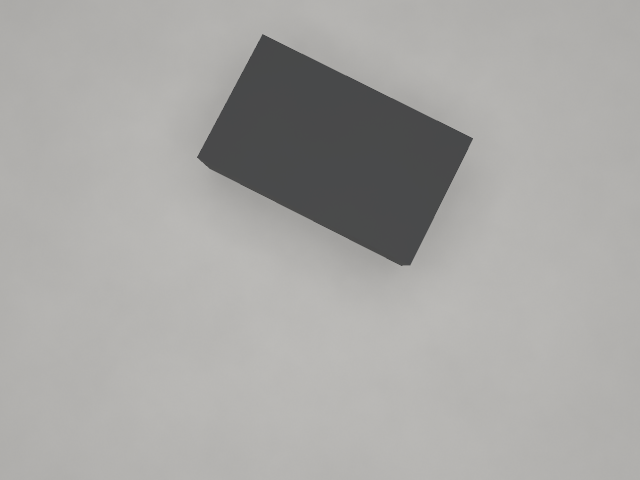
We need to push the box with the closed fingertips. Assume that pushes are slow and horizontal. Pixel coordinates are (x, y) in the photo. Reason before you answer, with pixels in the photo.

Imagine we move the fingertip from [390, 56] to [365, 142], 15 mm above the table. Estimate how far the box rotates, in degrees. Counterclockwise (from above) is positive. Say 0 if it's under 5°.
Center of mass: [334, 154]
Looking along the push, its line passes 15 mm left of the center of mass.
Pushing on the left turns it clockwise.
Answer: -18
